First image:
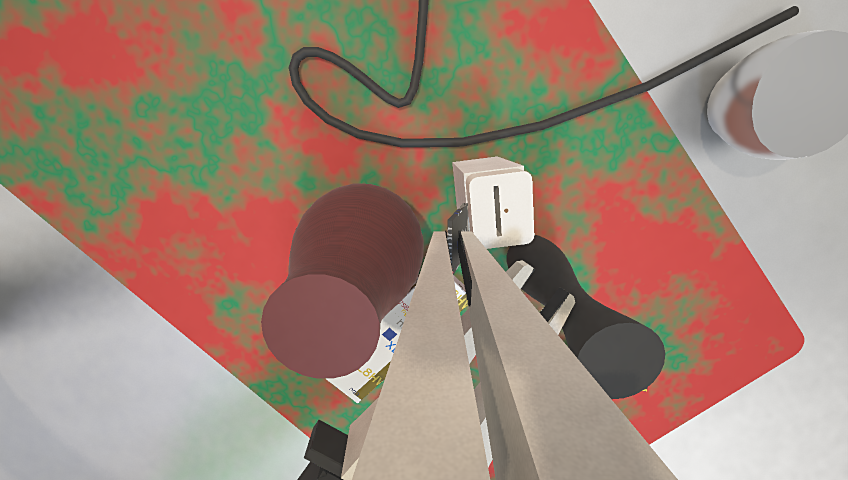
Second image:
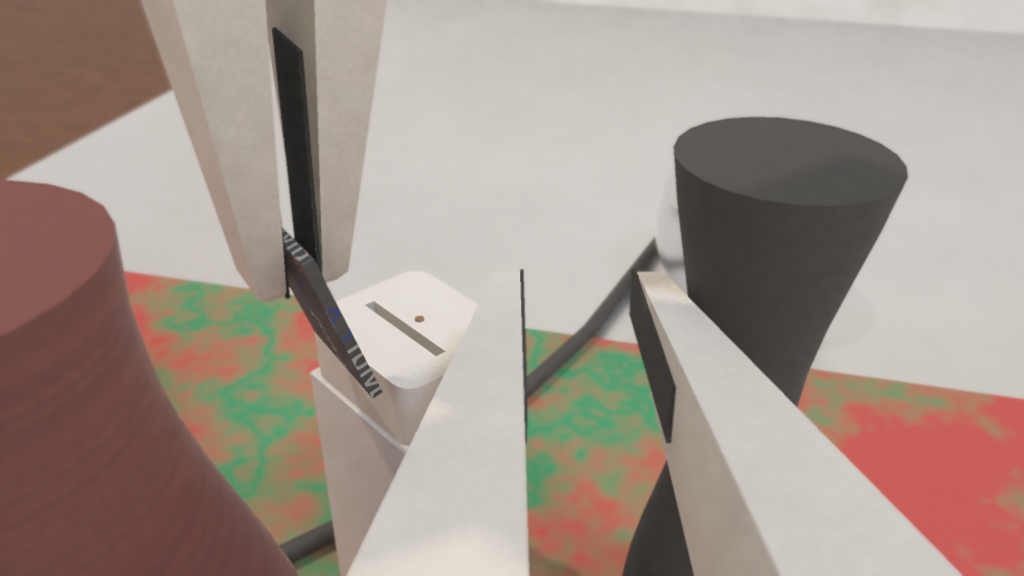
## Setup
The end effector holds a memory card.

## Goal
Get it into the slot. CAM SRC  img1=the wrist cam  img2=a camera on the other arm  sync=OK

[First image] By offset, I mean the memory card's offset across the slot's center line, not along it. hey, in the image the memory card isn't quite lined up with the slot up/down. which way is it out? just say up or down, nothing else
down
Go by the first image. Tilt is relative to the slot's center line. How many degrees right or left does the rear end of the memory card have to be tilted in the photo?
17.4° right.
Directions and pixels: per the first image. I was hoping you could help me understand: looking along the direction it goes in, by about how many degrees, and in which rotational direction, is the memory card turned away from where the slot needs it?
7.1° clockwise
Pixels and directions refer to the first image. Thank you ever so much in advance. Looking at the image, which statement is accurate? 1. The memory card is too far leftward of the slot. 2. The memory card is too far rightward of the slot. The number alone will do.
1
